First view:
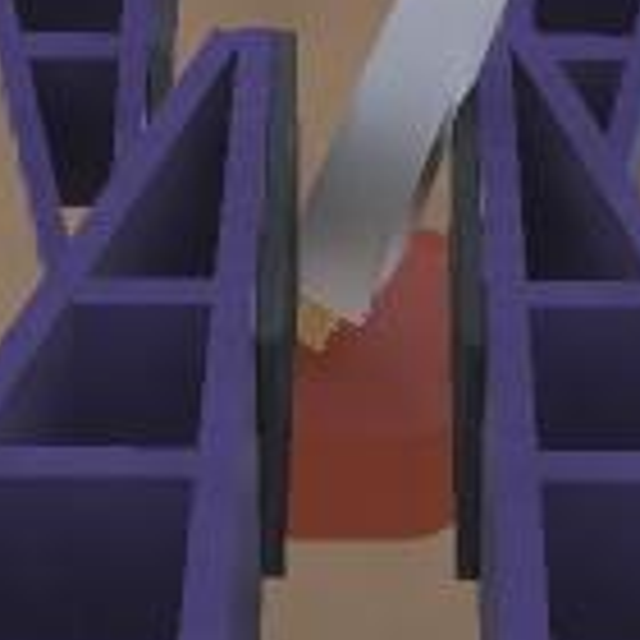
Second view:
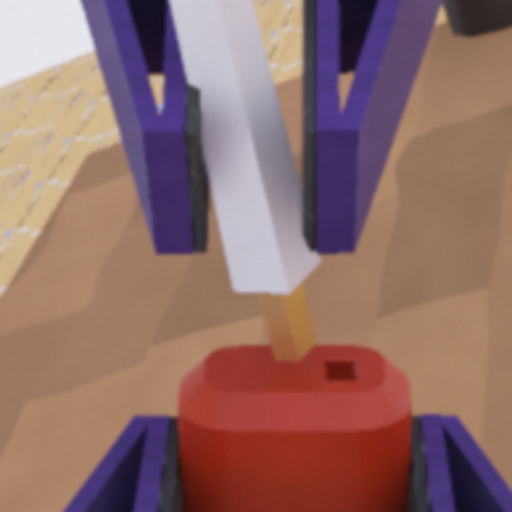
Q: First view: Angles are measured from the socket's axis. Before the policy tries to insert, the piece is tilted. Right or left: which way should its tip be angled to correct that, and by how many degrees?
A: Right, 12 degrees
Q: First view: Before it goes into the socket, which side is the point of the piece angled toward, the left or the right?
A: It's angled toward the left.
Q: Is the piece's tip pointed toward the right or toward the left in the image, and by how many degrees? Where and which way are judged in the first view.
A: Toward the left, 12°
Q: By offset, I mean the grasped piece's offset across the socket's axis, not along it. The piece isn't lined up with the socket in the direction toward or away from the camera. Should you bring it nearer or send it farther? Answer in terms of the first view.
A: Farther
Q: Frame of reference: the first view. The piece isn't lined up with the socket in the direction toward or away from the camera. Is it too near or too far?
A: Too near
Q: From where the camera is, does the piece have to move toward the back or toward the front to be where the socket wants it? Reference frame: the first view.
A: back
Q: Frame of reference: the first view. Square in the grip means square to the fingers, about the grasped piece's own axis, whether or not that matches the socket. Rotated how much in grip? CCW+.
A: -28°
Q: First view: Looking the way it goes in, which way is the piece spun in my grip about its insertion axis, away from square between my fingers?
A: Clockwise
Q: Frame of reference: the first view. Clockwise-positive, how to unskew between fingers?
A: -28°
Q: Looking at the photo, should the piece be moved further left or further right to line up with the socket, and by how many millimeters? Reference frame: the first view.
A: Further left, 4.0 mm
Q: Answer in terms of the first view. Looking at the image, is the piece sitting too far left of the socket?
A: No
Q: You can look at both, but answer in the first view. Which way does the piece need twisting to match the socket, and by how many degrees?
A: Counterclockwise, 28°
